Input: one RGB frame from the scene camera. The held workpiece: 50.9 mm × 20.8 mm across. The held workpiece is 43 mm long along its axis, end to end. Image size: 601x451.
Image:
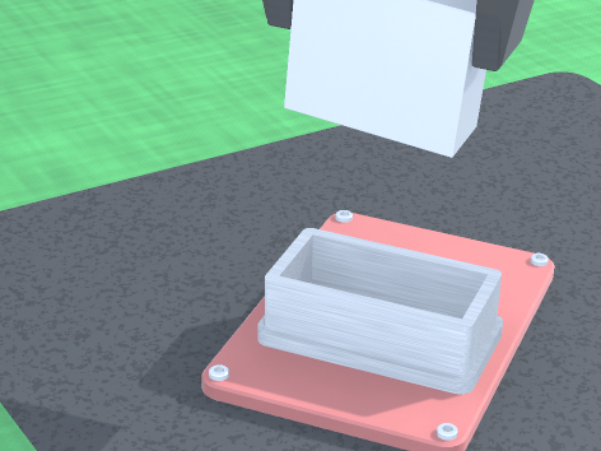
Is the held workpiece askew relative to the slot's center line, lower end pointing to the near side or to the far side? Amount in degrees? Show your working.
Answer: Lower end at x=380, y=118
30 mm back along its center line: x=393, y=20
If it were straight, that would be at x=386, y=18
The difference has a component of 1.6 px to the near side
At about 1.4 px/mm, that's 1.6 / 1.4 = 1.1 mm
Its top leans asin(1.1 / 30) = 2° that way, so its lower end points to the far side
=> 2° to the far side

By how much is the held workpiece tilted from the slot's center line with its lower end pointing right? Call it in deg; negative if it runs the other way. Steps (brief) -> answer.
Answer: Lower end at x=380, y=118
30 mm back along its center line: x=393, y=20
If it were straight, that would be at x=386, y=18
The difference has a component of 7.4 px right
At about 3.67 px/mm, that's 7.4 / 3.67 = 2.0 mm
Its top leans asin(2.0 / 30) = 4° that way, so its lower end points left
=> -4

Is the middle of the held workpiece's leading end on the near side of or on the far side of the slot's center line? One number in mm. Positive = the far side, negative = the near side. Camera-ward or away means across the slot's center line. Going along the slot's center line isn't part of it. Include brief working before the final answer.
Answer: Lower end at x=380, y=118, slot at x=384, y=275
Gap along the axis ≈ 48.2 mm
Pushed straight in, it lands at x=372, y=263
Its miss has a component of 11.1 px to the far side
Scale that way ≈ 1.74 px/mm
Offset = 11.1 / 1.74 = 6.4 mm
=> +6.4

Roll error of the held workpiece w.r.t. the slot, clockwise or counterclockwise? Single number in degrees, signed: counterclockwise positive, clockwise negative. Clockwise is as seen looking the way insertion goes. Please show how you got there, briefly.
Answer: Across its lower end, its midline runs from x=299, y=94 to x=464, y=142
Matched to the slot, that would run from x=298, y=95 to x=465, y=141
So it's rolled about 2° clockwise
=> -2
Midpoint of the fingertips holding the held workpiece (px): x=392, y=34
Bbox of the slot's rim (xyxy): [279, 234, 488, 319]
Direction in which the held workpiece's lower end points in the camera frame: [-0.12, 0.81, 0.57]
